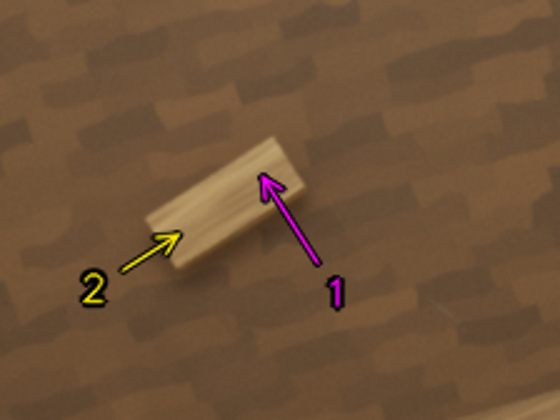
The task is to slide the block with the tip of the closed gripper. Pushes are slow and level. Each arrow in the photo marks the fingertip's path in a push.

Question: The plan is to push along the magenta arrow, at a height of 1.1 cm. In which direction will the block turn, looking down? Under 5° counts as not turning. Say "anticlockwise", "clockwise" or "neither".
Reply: anticlockwise

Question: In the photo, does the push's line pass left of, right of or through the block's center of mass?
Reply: Right of it

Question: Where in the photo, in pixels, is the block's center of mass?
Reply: (227, 204)

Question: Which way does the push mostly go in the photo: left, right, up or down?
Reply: up
